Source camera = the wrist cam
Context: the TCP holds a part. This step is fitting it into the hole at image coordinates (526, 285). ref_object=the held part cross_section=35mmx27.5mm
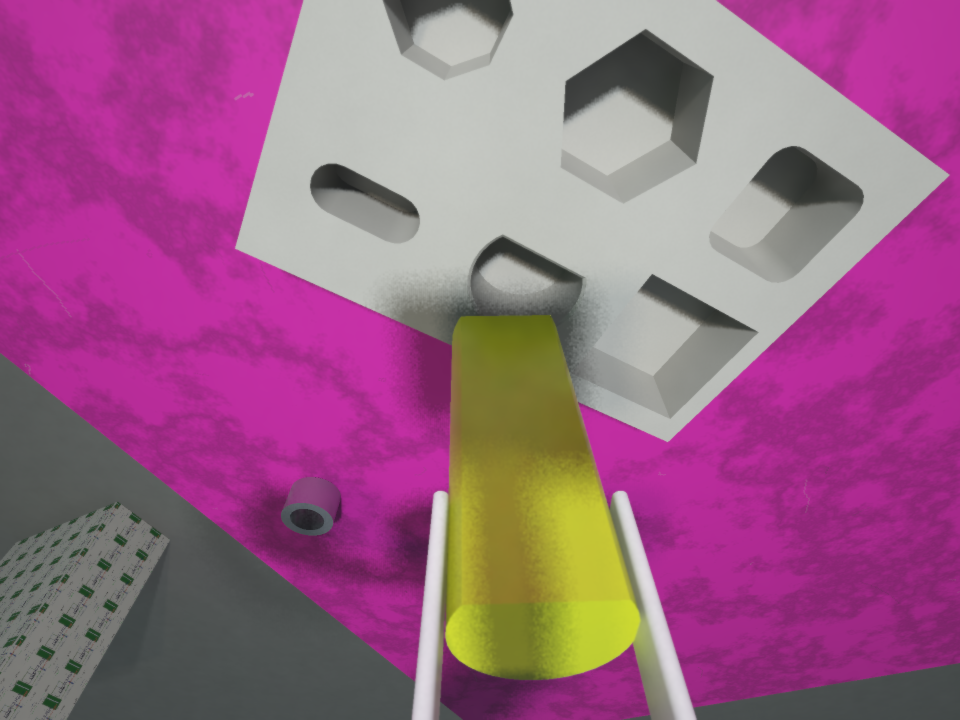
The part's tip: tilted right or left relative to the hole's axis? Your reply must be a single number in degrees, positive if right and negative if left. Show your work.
Tip at (504, 341)
50 mm back along its center line: (518, 447)
If it were straight, that would be at (507, 451)
The difference has a component of 11.1 px right
At about 3.93 px/mm, that's 11.1 / 3.93 = 2.8 mm
Its back end leans asin(2.8 / 50) = 3° that way, so its tip points left
So: -3
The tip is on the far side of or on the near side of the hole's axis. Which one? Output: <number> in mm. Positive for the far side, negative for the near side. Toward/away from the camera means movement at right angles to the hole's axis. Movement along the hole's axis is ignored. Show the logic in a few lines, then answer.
Tip at (504, 341), hole at (526, 285)
Gap along the axis ≈ 3.7 mm
Pushed straight in, it lands at (504, 335)
Its miss has a component of 48.4 px to the far side
Scale that way ≈ 2.63 px/mm
Offset = 48.4 / 2.63 = 18.4 mm
So: 18.4
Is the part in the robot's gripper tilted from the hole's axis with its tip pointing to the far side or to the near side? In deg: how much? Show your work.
If it were straight, the part would be seen about 34° from end-on
It's seen about 33° from end-on
Its back end leans 34 - 33 = 1° to the near side, so its tip points to the far side
So: Far side, 1 degree
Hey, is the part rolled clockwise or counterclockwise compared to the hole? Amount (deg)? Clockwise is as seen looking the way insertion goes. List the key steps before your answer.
Across its tip, its midline runs from (452, 342) to (556, 340)
Matched to the hole, that would run from (458, 321) to (548, 361)
So it's rolled about 28° counterclockwise
So: Counterclockwise, 28 degrees
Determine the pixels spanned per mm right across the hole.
3.2
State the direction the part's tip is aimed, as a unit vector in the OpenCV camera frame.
[-0.03, -0.57, 0.82]
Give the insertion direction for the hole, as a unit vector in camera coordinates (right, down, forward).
[0.02, -0.59, 0.81]
